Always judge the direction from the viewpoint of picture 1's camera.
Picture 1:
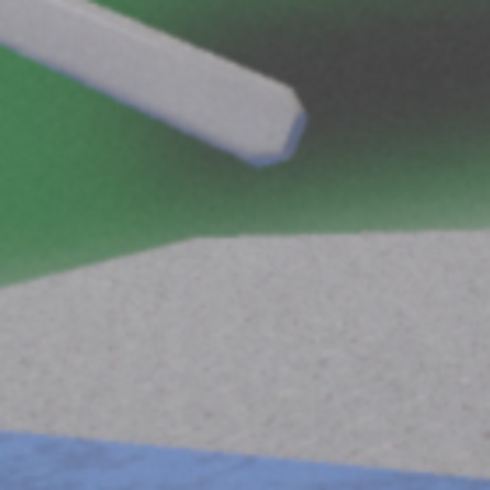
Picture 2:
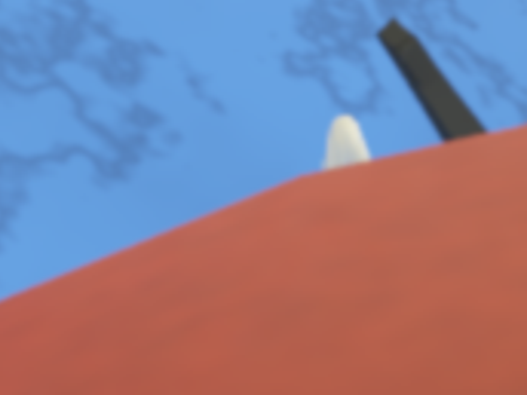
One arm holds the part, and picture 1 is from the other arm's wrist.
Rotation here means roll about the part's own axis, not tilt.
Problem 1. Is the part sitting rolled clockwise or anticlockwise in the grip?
Anticlockwise

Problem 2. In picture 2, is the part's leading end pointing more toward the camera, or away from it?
Away
